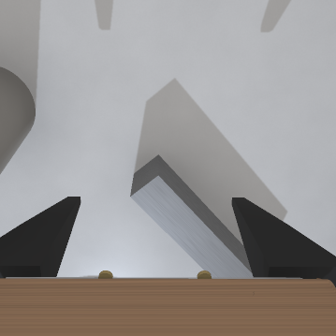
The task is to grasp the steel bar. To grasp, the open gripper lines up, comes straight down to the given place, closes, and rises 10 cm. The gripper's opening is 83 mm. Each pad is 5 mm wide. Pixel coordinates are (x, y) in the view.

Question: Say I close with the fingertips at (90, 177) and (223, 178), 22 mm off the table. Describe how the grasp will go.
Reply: It slips out as the fingers close.
